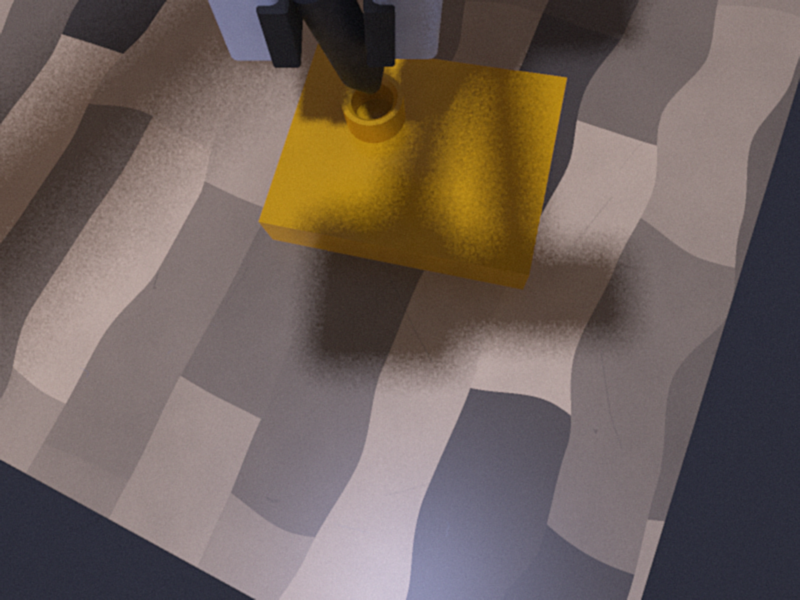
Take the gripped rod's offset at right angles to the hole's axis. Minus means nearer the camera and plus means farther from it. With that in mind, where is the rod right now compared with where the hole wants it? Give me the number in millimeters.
-7 mm

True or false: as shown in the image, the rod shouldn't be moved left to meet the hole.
False

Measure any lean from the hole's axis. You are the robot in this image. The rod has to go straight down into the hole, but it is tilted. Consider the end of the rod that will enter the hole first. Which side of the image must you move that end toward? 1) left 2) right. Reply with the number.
1

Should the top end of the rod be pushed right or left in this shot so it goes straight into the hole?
Right.

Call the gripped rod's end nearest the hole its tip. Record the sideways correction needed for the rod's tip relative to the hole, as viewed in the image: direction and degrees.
Left, 12°
